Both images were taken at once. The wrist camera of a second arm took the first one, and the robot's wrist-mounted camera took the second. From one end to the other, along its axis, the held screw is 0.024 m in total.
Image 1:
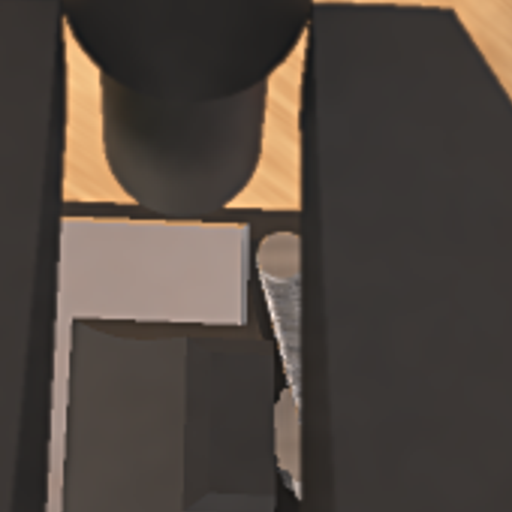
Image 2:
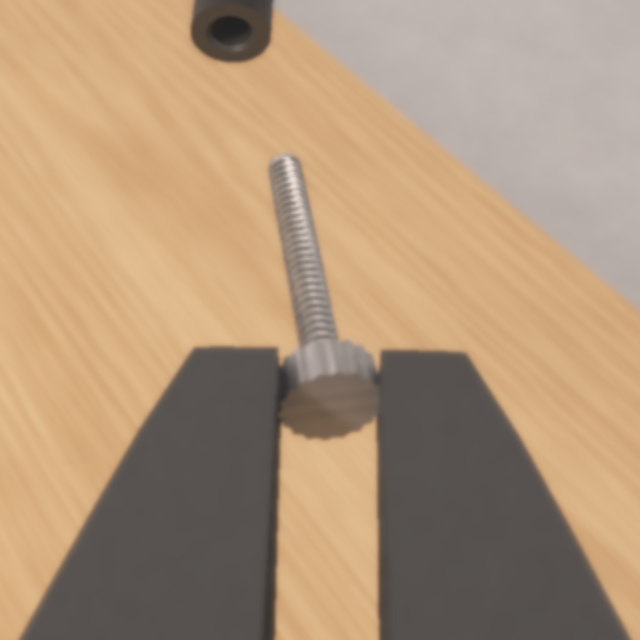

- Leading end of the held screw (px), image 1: (282, 255)
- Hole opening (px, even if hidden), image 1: (182, 137)
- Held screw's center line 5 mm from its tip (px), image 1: (293, 299)
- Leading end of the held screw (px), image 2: (284, 165)
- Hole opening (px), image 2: (230, 34)
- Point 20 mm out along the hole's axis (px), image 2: (213, 202)
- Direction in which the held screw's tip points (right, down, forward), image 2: [-0.13, -0.57, 0.81]
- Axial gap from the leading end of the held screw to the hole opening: 16 mm
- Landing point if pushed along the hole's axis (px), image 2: (290, 36)
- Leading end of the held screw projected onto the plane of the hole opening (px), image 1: (298, 138)

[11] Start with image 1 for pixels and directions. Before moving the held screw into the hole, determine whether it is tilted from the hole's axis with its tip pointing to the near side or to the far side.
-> Far side

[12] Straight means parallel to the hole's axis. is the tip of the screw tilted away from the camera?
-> yes

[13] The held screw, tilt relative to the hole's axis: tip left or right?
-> Left

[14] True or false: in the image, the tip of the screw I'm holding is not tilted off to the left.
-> False

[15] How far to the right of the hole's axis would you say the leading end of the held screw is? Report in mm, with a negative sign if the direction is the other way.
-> 6

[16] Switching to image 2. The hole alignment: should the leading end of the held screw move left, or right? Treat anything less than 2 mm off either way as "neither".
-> Left

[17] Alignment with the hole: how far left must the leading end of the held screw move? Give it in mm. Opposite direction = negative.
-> 6

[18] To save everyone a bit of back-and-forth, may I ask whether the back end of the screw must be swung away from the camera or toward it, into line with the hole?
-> Away
